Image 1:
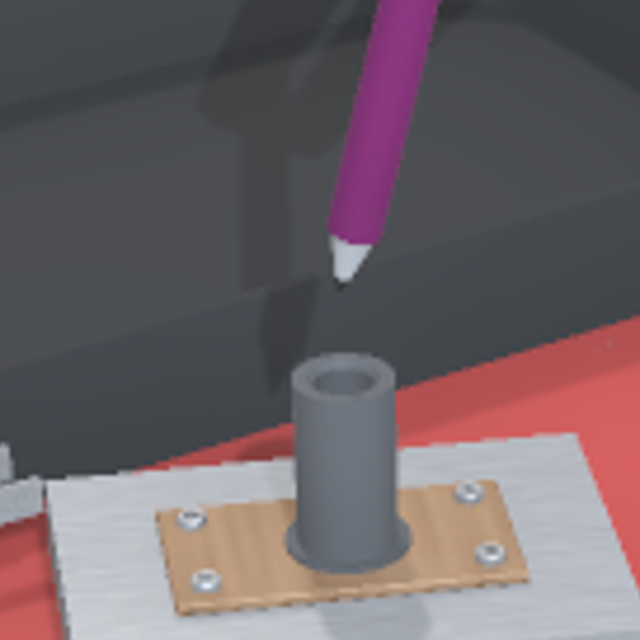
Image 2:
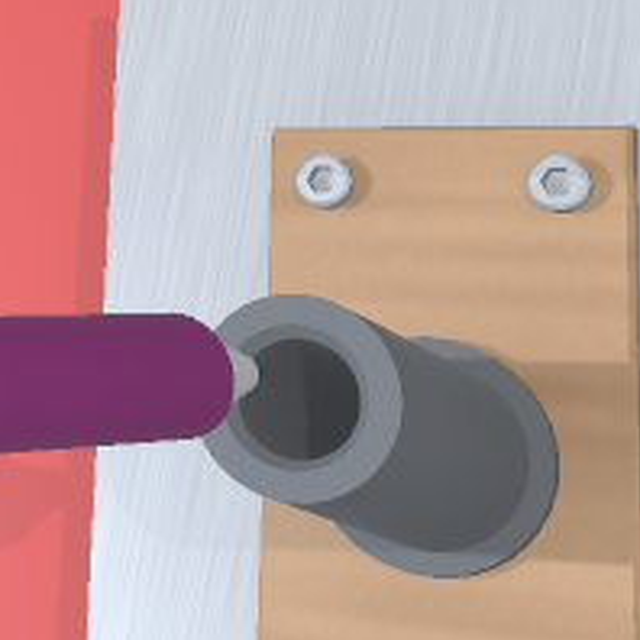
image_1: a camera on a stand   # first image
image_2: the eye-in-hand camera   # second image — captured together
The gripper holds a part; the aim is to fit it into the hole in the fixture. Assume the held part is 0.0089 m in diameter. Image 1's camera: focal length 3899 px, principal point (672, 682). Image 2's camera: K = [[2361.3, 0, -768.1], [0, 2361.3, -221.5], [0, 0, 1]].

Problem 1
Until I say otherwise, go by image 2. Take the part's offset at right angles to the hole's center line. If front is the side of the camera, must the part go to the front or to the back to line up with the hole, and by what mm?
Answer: To the back, 3.1 mm.
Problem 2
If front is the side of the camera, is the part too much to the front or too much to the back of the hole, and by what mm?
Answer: Too much to the front, 3.1 mm.
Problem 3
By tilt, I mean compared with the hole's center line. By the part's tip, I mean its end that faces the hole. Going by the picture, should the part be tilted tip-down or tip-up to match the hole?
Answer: tip-down
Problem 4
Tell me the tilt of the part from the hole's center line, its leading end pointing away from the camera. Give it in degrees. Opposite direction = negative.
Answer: -3
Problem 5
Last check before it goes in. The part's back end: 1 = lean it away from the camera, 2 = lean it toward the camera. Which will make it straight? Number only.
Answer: 2
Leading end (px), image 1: (339, 290)
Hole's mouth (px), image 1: (343, 377)
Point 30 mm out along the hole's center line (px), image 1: (338, 206)
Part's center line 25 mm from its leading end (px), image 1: (372, 155)
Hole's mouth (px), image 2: (293, 396)
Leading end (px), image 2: (262, 371)
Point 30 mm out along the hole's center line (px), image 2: (125, 324)
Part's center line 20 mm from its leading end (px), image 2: (108, 379)
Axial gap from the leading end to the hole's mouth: 13.9 mm
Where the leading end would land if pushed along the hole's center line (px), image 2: (334, 403)
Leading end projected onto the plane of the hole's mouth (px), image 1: (342, 368)
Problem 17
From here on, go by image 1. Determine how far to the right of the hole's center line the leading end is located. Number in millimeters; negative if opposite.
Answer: -0.1
